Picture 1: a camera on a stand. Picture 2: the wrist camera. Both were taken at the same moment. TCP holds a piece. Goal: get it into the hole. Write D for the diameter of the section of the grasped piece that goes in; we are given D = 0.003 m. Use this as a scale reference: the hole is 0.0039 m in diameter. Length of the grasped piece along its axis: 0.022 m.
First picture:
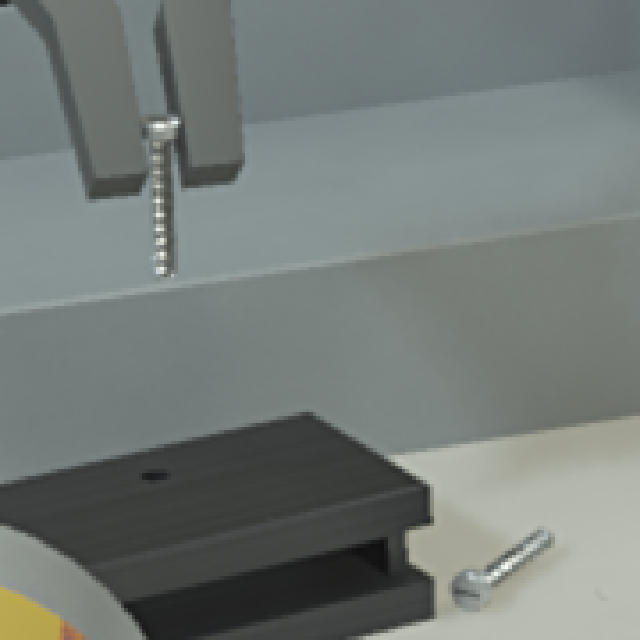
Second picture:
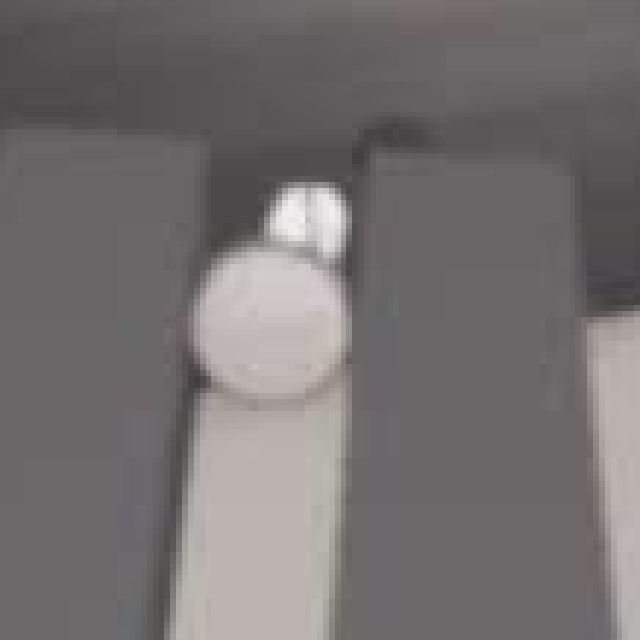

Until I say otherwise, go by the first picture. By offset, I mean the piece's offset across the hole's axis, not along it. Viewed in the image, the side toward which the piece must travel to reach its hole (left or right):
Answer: Left
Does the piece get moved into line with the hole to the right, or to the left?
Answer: left
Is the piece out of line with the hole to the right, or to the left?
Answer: right
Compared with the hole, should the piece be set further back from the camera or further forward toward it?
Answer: Further back
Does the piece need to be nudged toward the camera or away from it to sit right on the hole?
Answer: Away from it
